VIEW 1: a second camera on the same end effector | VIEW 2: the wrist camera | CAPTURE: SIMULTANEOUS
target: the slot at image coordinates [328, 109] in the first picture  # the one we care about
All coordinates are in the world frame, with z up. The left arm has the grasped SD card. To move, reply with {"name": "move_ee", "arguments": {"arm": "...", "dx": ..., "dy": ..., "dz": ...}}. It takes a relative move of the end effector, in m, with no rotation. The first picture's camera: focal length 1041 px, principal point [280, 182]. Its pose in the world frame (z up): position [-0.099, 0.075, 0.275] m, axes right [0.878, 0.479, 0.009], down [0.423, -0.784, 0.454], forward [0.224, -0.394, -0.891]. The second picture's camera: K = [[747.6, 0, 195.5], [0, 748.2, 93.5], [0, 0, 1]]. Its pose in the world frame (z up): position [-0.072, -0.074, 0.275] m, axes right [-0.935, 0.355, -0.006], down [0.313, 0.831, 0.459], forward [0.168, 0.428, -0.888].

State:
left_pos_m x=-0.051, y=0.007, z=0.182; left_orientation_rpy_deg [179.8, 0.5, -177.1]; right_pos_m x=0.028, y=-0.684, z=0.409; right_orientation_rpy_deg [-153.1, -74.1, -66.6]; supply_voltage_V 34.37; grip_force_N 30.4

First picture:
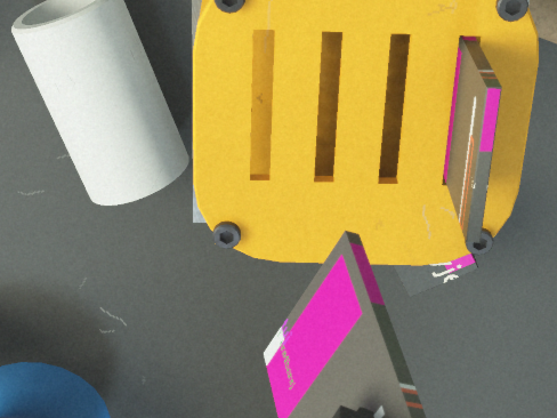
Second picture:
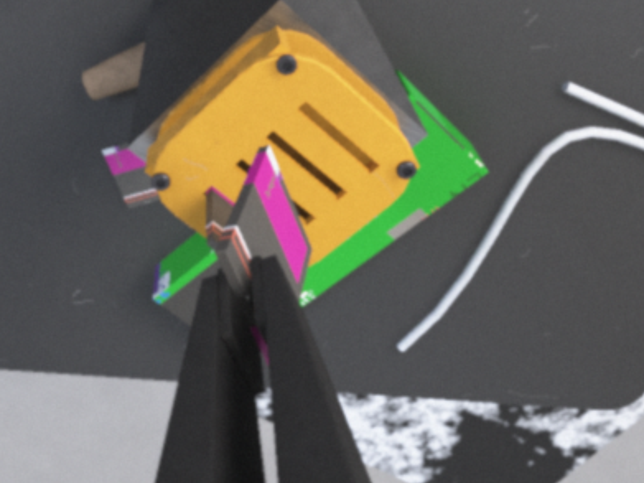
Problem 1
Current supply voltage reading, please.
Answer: 34.37 V
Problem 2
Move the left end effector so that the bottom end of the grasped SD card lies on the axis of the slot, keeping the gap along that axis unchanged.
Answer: {"name": "move_ee", "arguments": {"arm": "left", "dx": -0.003, "dy": 0.014, "dz": 0.000}}
